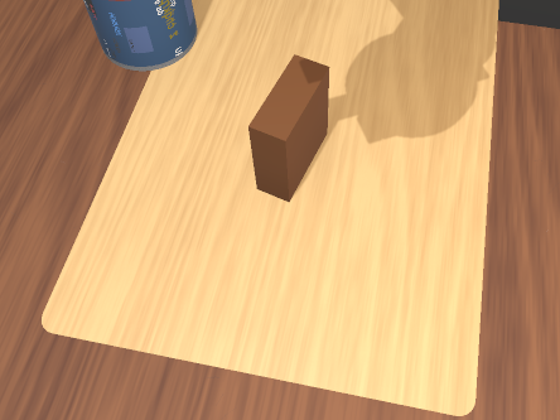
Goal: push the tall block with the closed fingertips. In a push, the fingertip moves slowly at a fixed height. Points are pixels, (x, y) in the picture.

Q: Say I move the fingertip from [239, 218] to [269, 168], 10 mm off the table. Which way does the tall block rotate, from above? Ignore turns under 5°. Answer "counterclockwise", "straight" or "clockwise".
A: clockwise

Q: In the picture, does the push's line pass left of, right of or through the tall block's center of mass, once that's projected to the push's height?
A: Left of it

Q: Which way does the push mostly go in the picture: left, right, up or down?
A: up
